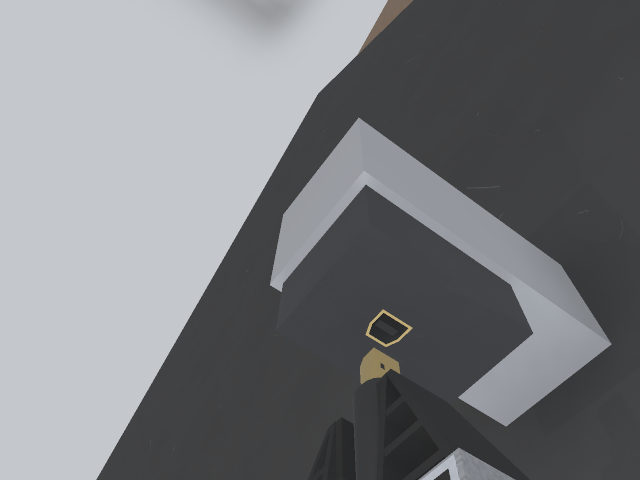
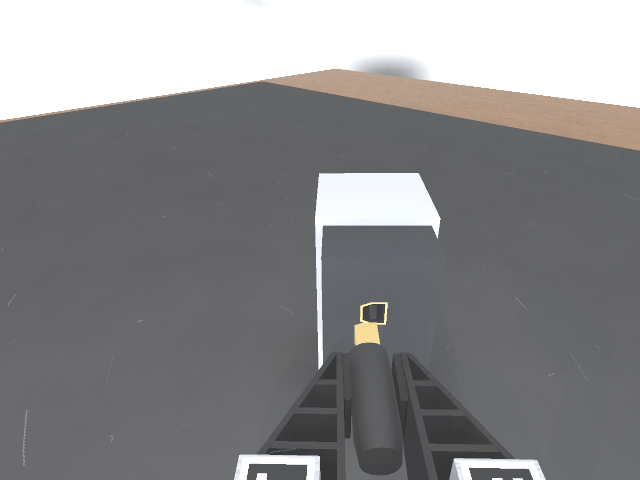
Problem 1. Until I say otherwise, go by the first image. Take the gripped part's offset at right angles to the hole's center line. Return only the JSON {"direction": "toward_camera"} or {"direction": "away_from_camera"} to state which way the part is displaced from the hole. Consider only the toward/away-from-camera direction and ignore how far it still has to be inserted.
{"direction": "away_from_camera"}

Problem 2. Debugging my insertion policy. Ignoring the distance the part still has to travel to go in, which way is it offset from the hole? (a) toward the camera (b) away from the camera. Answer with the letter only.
b

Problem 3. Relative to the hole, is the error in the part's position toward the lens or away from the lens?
Away from the lens

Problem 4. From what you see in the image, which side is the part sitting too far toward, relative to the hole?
The left

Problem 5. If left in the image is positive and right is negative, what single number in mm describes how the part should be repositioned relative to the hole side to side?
-3.3 mm
